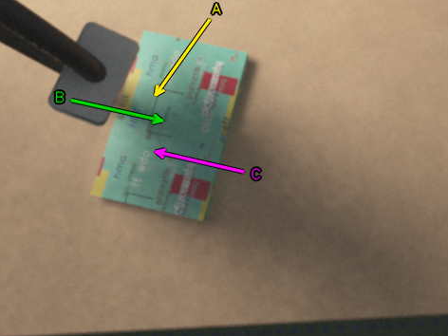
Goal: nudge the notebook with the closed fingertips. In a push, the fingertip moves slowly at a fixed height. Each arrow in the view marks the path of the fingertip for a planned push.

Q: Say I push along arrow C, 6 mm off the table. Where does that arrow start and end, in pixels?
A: From [242, 171] to [156, 151]

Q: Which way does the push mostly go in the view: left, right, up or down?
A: left

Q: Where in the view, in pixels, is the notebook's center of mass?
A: [173, 122]

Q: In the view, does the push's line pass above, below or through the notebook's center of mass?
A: Below it

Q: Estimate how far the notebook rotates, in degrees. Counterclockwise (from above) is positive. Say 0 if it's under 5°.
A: -28
